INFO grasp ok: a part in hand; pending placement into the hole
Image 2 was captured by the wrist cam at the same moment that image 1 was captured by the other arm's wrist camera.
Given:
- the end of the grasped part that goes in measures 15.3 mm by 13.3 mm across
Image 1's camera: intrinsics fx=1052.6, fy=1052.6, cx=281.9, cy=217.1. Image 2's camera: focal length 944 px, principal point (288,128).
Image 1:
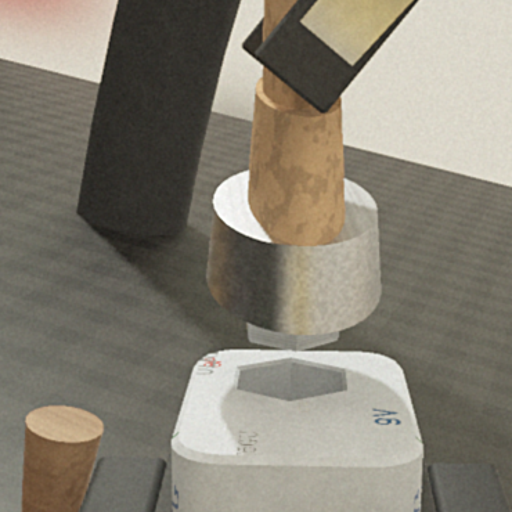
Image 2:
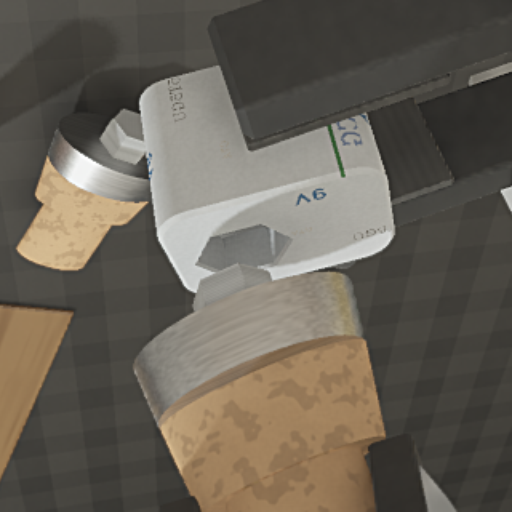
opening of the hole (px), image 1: (290,377)
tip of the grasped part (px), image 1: (291,331)
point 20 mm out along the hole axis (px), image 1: (292,245)
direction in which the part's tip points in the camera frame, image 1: [-0.02, 0.95, 0.31]
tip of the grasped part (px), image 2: (230,285)
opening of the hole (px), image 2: (244,252)
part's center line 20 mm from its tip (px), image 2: (262,384)
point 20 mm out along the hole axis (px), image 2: (264,351)
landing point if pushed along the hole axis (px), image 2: (224,257)
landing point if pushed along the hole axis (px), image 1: (290,369)

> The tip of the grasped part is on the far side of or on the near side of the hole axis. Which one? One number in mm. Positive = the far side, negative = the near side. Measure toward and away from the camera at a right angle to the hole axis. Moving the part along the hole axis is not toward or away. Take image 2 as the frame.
0

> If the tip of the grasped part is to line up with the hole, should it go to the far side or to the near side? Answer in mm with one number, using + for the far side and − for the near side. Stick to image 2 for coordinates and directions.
0

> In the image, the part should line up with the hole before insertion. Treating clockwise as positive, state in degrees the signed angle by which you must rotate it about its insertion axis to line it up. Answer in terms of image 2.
+6.0°

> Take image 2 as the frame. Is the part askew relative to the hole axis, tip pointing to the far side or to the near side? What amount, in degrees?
1.5 degrees to the far side

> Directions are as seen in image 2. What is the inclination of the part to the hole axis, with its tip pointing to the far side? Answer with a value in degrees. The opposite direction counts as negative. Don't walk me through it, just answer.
1.5

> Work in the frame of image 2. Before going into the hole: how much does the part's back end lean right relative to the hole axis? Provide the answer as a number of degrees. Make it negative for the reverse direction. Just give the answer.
6.9

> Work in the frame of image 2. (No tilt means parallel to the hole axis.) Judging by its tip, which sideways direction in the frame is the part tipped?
Left

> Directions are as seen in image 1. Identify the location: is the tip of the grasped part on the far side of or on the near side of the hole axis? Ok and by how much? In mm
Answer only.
4 mm to the far side

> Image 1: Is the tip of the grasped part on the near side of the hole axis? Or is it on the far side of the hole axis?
far side

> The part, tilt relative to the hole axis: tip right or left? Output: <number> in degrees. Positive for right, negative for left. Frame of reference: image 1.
-0.6
